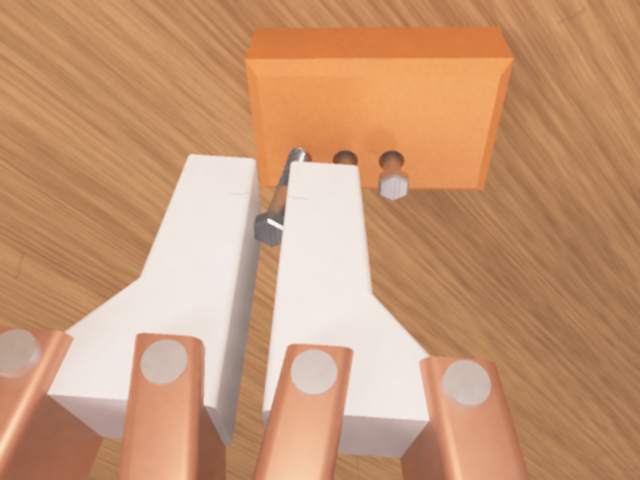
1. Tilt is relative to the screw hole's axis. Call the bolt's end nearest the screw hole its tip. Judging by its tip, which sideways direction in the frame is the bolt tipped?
Right
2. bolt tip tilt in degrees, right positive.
7
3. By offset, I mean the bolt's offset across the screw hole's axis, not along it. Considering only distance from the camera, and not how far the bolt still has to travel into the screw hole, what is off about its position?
It is too close to the camera
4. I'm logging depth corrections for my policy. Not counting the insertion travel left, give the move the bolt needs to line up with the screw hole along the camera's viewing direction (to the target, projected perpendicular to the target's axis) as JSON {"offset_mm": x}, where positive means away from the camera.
{"offset_mm": 2.2}
